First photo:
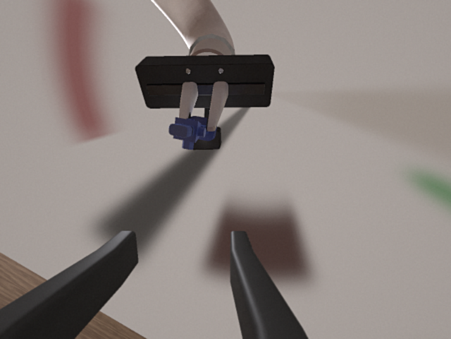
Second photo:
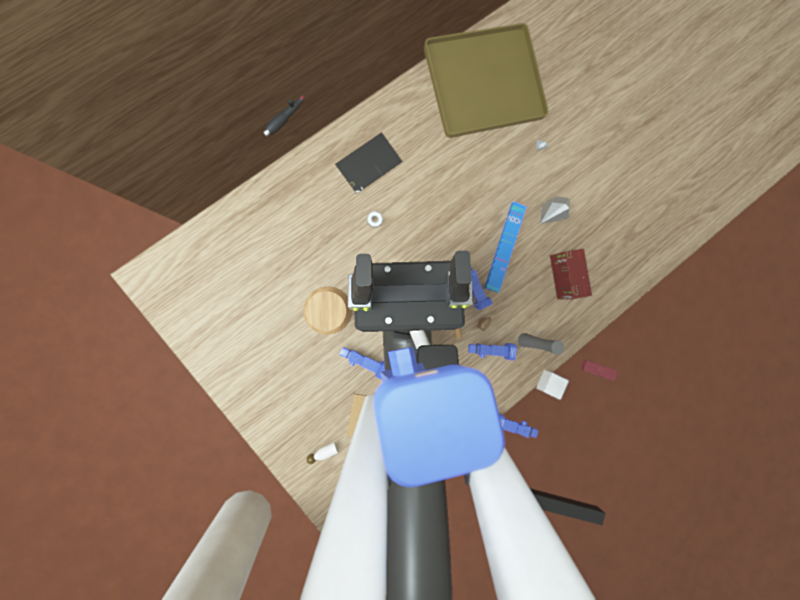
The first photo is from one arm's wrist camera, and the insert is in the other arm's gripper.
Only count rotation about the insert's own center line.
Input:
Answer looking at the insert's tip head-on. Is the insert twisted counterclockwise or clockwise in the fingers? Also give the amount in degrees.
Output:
clockwise, 11 degrees
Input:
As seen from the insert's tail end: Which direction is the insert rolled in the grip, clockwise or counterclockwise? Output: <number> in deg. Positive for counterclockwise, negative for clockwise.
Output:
11
